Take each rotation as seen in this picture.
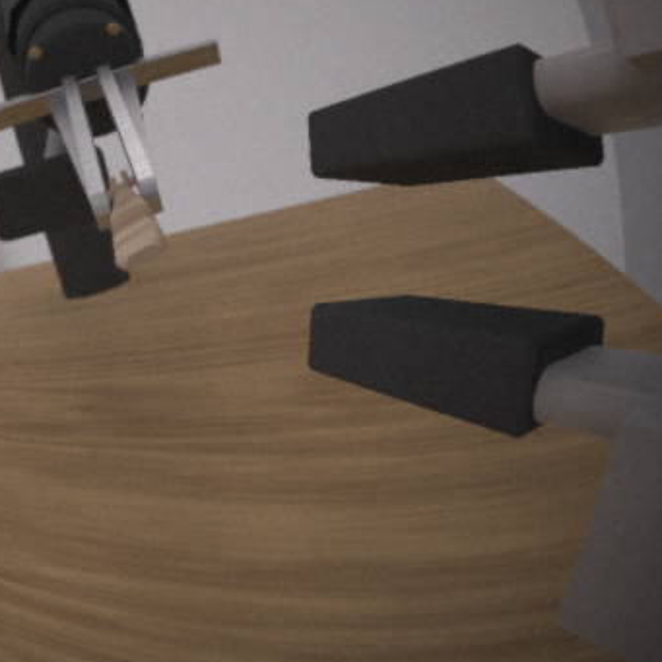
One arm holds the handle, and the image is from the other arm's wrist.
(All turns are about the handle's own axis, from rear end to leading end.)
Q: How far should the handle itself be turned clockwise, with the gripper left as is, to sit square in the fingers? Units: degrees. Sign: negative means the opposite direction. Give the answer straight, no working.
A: 15.0
